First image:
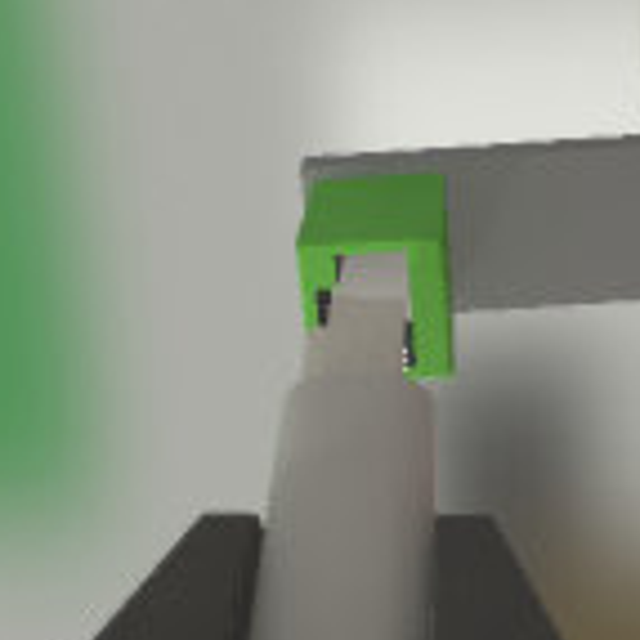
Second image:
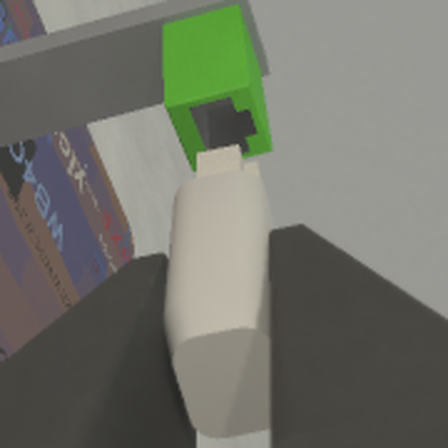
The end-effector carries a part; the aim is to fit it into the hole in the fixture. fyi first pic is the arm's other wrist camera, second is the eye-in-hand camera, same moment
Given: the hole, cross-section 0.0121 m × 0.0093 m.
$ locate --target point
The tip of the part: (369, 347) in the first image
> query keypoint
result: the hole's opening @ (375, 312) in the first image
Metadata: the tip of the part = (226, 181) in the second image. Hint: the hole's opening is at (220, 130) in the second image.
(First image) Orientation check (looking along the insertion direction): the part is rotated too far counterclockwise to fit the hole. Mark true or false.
False
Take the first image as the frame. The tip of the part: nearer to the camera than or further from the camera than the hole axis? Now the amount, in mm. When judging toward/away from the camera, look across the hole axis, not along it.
Nearer, 1 mm
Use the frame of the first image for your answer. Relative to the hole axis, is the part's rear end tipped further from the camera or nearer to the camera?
Further
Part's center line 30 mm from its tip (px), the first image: (351, 571)
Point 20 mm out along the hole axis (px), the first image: (366, 385)
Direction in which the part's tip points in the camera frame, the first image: [0.00, -0.67, 0.75]
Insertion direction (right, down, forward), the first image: [-0.01, -0.43, 0.90]
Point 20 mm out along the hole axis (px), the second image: (228, 211)
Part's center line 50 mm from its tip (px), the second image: (231, 376)
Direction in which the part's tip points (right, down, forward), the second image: [-0.08, -0.47, 0.88]
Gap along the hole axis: 12 mm
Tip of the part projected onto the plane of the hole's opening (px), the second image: (221, 133)
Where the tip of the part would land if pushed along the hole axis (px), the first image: (375, 305)
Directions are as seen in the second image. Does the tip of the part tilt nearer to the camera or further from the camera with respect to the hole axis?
Further
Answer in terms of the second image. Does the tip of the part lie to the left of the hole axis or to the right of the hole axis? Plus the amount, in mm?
0 mm
